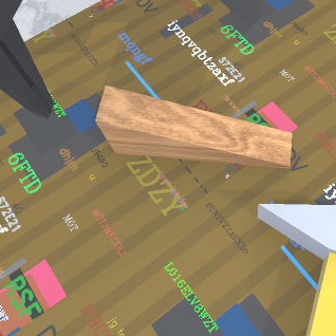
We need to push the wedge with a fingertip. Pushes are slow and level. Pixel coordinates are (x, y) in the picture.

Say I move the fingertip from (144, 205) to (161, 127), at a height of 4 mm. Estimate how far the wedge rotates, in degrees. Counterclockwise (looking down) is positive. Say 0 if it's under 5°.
-25

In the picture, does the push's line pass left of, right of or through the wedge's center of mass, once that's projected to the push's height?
Left of it

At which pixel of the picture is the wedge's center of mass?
(176, 131)

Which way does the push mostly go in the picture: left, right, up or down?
up
